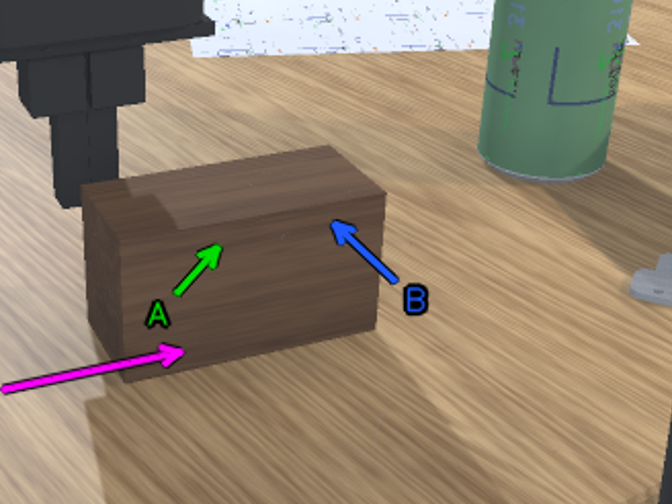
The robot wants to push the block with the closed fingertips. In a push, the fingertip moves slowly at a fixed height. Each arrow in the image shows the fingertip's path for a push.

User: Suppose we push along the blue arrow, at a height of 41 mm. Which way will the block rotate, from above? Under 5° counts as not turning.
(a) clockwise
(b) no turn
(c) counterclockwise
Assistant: c
